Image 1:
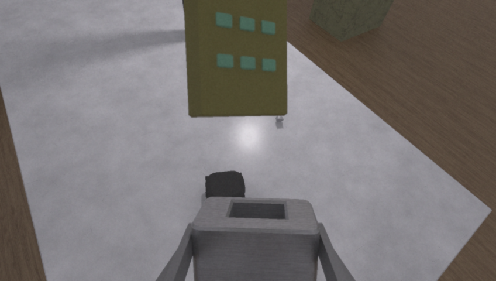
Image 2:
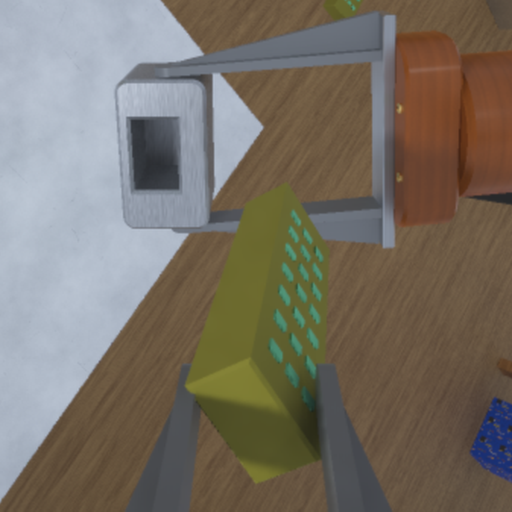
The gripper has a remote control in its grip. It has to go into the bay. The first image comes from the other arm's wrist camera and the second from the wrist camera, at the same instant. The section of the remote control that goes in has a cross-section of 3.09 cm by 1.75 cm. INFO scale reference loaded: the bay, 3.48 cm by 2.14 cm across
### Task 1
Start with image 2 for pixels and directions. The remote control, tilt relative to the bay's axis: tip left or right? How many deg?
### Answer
6.5 degrees right

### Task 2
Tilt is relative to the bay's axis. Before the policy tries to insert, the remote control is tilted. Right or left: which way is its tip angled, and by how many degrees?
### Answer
Right, 6.5 degrees

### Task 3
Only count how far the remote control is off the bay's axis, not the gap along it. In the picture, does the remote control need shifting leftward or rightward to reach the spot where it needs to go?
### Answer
It needs shifting leftward.

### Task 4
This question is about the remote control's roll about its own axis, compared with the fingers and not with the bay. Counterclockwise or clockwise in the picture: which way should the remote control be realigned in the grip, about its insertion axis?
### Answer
clockwise

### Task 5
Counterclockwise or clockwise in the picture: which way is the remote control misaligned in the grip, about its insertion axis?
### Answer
counterclockwise

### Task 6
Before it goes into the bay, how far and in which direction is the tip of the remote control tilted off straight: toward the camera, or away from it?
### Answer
3.1° toward the camera

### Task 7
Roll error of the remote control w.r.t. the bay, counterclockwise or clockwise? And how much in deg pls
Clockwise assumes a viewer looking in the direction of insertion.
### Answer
31.2 degrees counterclockwise

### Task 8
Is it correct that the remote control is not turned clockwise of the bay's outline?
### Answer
Yes

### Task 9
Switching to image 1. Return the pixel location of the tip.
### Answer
[237, 116]

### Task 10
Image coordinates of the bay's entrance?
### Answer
[257, 208]

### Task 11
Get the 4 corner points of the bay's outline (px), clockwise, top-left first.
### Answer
[233, 200], [284, 201], [286, 217], [228, 215]

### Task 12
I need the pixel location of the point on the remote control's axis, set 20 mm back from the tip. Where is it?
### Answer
[236, 59]

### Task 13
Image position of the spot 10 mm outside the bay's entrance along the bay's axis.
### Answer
[257, 193]

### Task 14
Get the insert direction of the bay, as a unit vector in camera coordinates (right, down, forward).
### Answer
[-0.01, 0.98, 0.21]

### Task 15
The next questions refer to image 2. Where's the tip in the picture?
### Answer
[288, 225]

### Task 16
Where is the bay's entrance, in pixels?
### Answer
[154, 156]

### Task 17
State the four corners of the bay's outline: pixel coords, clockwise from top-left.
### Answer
[129, 120], [176, 120], [179, 191], [133, 191]

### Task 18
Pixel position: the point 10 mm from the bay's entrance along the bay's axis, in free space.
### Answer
[151, 163]

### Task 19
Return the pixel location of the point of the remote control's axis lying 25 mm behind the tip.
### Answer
[282, 258]

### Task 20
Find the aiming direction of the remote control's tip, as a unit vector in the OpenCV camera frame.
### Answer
[0.12, -0.33, 0.94]

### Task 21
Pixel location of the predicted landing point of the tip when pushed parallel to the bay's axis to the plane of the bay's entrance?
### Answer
[281, 166]

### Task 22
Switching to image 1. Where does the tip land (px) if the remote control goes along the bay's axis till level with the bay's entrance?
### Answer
[239, 276]
